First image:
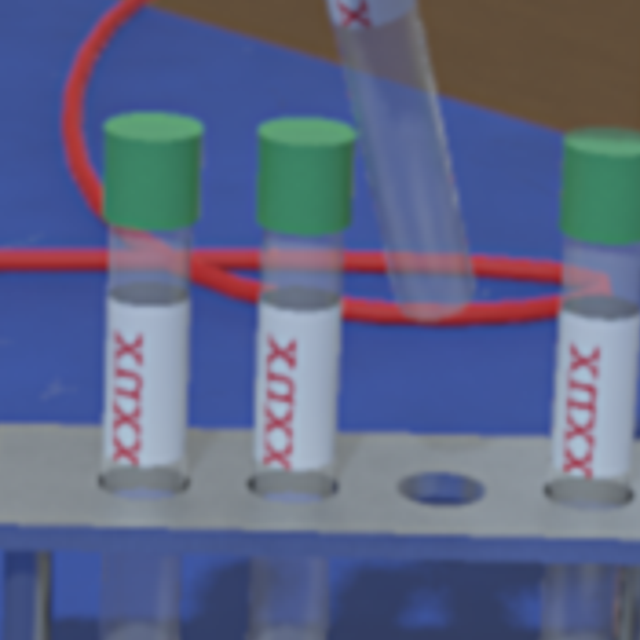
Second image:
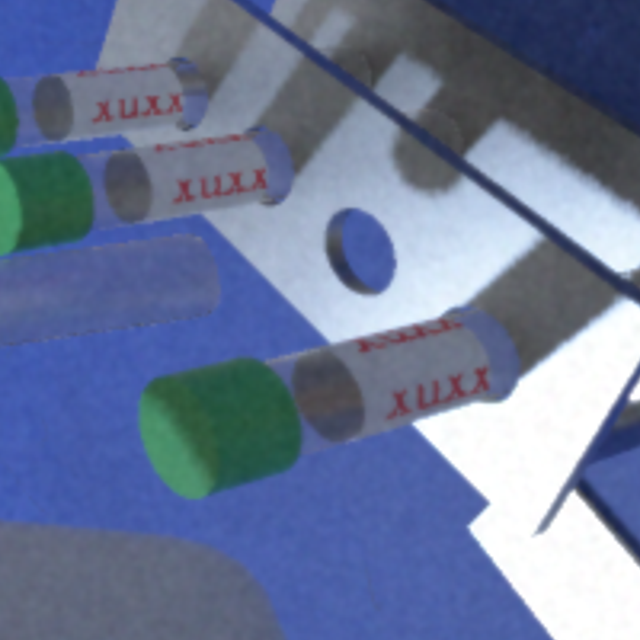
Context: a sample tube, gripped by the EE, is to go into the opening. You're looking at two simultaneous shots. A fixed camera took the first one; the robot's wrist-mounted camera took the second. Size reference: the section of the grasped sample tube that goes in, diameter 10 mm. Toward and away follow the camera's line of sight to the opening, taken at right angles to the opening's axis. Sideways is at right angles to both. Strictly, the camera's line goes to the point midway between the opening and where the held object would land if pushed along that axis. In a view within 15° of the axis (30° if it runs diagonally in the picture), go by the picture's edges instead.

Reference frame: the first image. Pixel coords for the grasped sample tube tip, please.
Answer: (436, 299)
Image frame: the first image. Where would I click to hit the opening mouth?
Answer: (441, 489)
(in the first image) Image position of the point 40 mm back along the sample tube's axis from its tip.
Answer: (374, 13)
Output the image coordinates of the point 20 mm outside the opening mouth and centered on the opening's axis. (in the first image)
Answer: (449, 338)
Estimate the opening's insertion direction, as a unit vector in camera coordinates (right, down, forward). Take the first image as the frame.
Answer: [-0.05, 0.97, 0.25]
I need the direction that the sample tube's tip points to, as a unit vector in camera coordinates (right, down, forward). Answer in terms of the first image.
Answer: [0.19, 0.87, 0.45]
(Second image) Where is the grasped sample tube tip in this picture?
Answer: (203, 273)
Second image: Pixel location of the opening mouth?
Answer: (359, 251)
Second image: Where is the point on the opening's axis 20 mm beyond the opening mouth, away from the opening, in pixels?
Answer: (245, 275)
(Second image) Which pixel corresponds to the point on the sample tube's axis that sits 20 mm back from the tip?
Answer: (48, 296)
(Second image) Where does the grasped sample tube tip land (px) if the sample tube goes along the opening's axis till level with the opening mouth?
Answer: (347, 244)
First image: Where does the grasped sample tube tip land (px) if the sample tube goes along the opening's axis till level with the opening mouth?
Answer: (426, 489)
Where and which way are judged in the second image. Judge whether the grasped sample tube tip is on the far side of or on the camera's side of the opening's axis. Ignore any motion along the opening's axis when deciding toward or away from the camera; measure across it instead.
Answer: Far side
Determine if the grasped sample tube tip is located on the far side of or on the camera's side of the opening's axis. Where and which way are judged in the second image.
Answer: Far side
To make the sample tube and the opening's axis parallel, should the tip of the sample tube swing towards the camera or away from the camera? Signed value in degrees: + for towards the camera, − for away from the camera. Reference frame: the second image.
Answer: -18
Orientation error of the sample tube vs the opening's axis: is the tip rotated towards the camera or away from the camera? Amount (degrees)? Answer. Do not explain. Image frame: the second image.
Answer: Towards, 18 degrees
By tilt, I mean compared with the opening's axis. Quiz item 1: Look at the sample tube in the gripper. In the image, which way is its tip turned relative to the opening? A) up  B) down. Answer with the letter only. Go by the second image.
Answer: B
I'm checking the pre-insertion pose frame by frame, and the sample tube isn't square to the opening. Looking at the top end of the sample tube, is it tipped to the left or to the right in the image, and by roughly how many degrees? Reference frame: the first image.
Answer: To the left, about 13°
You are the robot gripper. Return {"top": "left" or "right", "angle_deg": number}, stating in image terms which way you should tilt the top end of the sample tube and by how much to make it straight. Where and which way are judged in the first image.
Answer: {"top": "right", "angle_deg": 13}
